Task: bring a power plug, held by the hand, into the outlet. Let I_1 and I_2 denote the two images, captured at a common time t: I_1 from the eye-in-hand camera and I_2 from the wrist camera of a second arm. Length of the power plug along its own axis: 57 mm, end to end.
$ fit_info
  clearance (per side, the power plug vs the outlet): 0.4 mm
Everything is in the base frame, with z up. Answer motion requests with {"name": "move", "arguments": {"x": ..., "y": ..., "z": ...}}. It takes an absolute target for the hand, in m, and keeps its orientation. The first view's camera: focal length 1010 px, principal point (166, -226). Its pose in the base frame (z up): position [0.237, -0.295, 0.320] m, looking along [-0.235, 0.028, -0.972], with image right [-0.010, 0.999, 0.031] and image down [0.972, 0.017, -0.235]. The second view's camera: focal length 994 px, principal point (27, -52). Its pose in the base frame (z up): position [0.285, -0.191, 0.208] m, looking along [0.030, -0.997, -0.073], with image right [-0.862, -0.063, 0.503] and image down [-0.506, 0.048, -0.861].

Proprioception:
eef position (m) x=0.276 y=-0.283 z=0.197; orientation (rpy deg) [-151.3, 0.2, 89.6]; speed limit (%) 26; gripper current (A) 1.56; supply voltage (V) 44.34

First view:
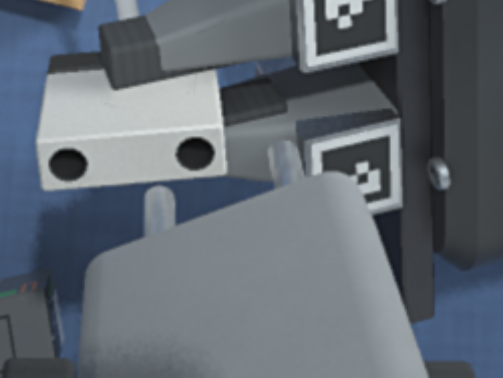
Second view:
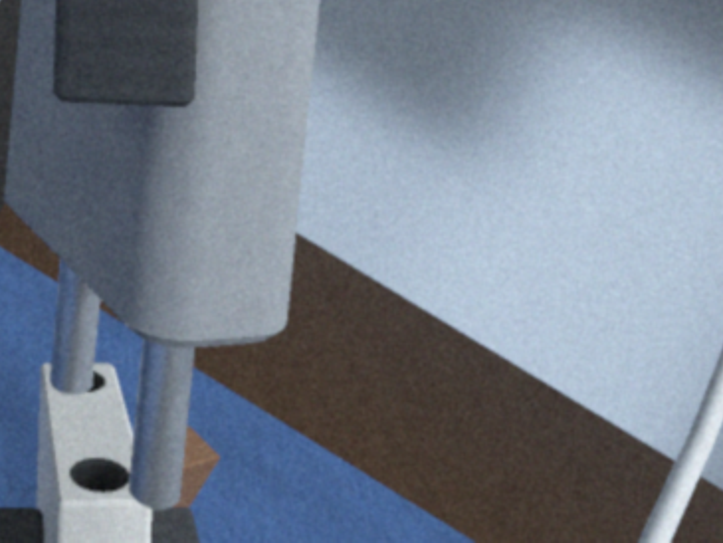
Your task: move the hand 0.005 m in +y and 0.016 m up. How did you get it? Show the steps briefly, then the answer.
Now at x=0.276 y=-0.283 z=0.197
Move by x=0.000 y=0.005 z=0.016
x: 0.276 + 0.000 = 0.276
y: -0.283 + 0.005 = -0.278
z: 0.197 + 0.016 = 0.213
Answer: {"name": "move", "arguments": {"x": 0.276, "y": -0.278, "z": 0.213}}

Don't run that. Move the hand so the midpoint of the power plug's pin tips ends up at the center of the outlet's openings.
{"name": "move", "arguments": {"x": 0.275, "y": -0.296, "z": 0.191}}

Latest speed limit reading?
26%
